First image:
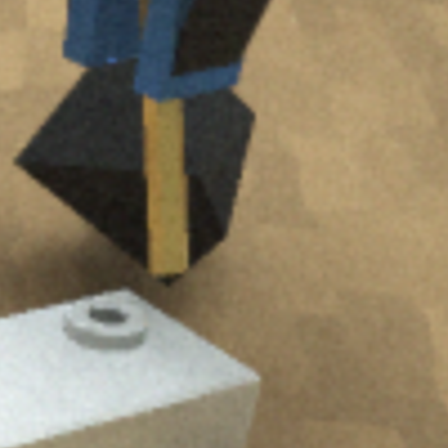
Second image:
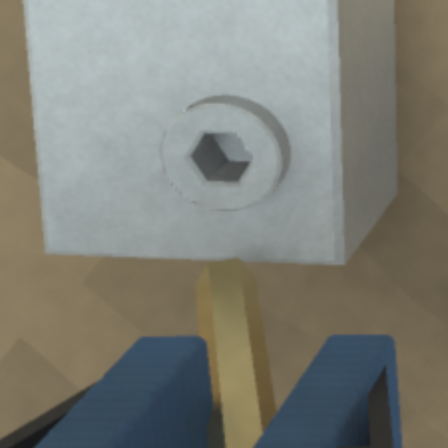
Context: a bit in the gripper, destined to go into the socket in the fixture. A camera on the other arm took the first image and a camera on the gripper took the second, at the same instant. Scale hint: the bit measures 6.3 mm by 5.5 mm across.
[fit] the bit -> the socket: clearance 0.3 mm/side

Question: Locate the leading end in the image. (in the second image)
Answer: (225, 279)

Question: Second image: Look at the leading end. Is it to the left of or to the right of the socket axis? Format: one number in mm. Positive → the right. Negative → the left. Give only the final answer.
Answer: 0

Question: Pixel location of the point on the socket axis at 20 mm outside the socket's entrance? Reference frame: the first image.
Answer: (130, 202)

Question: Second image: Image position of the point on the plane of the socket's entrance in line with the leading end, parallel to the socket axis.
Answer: (238, 264)

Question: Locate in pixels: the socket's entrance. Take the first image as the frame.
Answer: (108, 314)

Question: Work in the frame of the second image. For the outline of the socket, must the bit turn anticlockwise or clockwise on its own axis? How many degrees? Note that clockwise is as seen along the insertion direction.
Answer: clockwise, 3 degrees

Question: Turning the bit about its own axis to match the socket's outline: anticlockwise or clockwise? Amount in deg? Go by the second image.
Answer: clockwise, 3 degrees

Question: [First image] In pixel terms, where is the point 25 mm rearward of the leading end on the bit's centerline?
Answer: (163, 120)

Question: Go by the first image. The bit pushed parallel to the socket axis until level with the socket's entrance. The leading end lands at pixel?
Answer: (164, 295)

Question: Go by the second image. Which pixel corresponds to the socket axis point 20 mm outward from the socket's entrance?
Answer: (147, 223)

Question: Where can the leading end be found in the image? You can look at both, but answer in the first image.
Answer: (169, 272)

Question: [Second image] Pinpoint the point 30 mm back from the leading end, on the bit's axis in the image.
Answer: (240, 405)

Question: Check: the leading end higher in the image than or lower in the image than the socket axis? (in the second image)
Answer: lower

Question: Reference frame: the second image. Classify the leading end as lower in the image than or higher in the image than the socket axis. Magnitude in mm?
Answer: lower, 14 mm

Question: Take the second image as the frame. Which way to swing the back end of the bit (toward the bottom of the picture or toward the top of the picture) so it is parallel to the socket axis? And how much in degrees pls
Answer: up, 4 degrees

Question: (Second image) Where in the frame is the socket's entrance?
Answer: (220, 158)

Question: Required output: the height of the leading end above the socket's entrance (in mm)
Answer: 4 mm
